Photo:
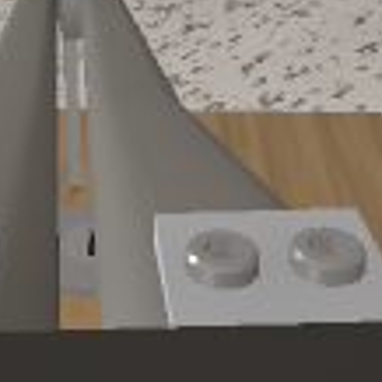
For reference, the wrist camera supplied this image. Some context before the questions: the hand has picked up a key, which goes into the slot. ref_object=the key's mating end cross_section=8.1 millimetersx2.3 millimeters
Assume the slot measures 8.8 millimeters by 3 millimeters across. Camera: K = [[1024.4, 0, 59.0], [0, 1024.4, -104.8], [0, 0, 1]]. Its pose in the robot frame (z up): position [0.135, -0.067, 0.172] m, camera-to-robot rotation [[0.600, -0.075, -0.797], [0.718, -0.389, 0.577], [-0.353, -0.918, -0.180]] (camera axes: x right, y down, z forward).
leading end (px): (74, 189)
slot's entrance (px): (96, 242)
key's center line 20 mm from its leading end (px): (71, 91)
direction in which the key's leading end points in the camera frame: [0.03, 0.97, 0.22]
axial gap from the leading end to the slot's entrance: 11 mm
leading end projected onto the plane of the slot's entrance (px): (76, 243)
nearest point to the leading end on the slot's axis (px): (94, 188)
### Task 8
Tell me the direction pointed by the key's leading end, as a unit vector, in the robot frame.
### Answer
[-0.23, -0.23, -0.95]
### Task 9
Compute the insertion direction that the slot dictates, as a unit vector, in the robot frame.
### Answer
[-0.23, -0.22, -0.95]
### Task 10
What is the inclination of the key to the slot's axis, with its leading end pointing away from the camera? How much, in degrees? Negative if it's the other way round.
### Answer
0
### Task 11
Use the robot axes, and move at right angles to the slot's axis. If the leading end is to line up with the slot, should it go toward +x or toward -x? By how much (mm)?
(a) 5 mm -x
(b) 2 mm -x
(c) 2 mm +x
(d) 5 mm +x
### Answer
c
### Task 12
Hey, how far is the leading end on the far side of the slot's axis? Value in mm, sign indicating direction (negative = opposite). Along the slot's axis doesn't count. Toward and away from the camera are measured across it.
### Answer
0
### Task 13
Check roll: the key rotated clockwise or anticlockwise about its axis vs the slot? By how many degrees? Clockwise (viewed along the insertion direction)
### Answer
Hard to tell from this view: probably between 19° clockwise and 16° anticlockwise. A closer look or another angle would help.
